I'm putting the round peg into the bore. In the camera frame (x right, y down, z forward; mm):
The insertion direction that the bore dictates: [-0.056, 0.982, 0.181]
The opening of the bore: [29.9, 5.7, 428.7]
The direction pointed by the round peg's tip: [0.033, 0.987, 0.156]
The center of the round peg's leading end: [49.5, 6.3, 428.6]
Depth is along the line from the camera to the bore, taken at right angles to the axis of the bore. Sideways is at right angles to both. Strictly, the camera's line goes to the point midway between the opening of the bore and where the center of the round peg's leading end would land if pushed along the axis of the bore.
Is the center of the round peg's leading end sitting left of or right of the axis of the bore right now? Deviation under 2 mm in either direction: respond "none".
Right
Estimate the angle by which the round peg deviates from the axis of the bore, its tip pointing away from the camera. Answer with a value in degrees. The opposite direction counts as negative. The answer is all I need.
-1
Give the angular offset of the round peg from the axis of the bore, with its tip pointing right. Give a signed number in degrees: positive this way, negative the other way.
5
